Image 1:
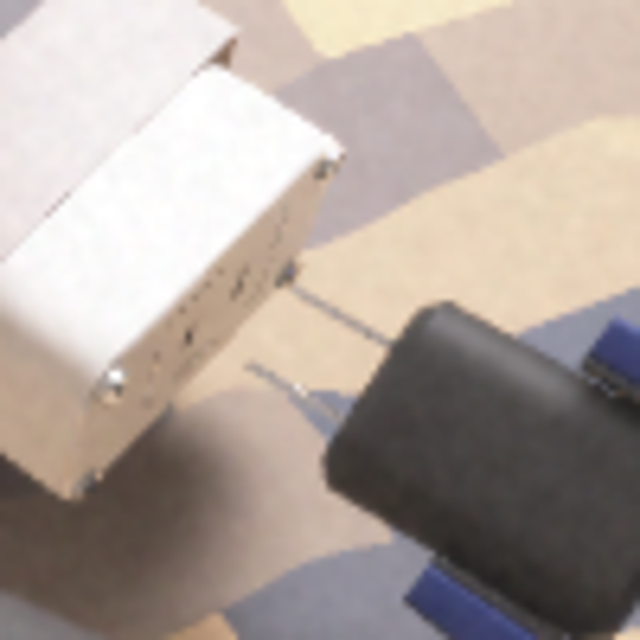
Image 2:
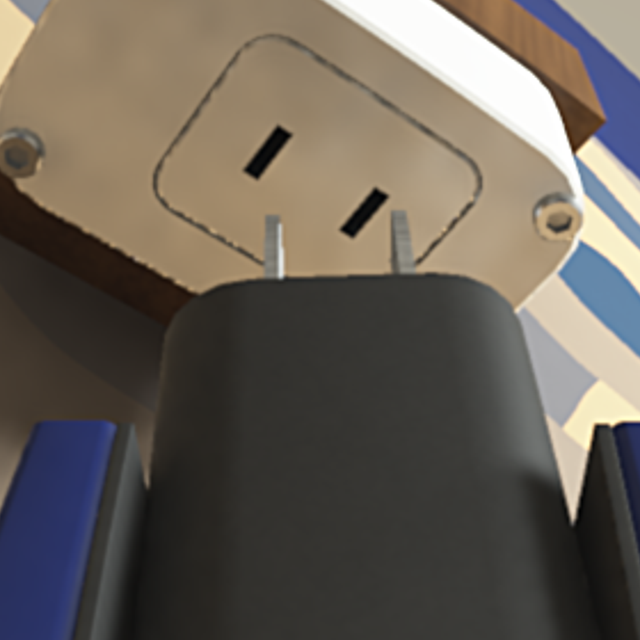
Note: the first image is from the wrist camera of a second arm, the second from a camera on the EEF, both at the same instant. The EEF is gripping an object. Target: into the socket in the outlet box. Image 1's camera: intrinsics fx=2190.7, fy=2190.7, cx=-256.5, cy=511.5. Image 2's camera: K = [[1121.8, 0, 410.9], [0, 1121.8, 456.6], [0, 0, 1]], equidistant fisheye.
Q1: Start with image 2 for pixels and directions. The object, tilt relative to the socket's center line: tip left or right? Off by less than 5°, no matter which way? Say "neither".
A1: neither

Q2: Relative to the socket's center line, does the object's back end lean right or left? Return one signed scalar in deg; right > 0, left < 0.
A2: +4.0
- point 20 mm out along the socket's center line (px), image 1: (326, 384)
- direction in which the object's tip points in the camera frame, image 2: [-0.09, -0.70, 0.70]
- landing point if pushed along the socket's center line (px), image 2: (338, 198)
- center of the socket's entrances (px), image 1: (215, 308)
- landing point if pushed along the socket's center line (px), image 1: (226, 296)
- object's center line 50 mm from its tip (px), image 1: (576, 505)

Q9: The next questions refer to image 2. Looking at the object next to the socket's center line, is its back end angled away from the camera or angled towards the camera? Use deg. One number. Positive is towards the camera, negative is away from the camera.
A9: -2.3

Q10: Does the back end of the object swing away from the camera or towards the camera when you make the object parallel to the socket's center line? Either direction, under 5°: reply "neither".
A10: neither
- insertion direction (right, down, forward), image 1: [-0.74, -0.59, 0.33]

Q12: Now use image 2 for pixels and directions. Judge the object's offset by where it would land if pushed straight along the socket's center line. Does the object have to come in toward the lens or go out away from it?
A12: in

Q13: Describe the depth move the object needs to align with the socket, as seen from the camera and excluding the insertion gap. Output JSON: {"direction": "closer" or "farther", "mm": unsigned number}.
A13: {"direction": "closer", "mm": 1.6}

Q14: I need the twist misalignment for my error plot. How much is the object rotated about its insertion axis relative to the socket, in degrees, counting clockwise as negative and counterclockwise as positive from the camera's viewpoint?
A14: 36.0°

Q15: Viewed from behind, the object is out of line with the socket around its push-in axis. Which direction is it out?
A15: Counterclockwise
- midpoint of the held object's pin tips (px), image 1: (271, 326)
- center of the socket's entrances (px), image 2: (316, 183)
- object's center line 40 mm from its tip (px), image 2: (356, 530)
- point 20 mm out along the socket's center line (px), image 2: (306, 285)
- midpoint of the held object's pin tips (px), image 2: (335, 236)

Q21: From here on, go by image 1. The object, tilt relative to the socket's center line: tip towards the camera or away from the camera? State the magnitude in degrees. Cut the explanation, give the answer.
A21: towards, 2.5°

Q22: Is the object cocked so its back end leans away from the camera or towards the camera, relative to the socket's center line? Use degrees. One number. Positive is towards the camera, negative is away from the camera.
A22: -2.5
